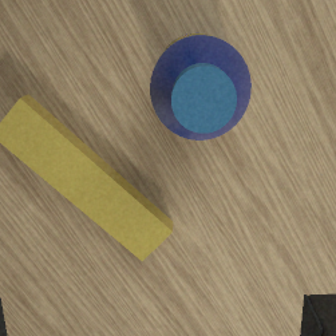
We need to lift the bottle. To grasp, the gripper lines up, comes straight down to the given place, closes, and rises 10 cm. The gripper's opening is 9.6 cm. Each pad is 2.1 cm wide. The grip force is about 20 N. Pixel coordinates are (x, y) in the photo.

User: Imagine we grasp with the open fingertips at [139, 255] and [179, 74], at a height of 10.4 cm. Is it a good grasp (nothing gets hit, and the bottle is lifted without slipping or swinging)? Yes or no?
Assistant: No
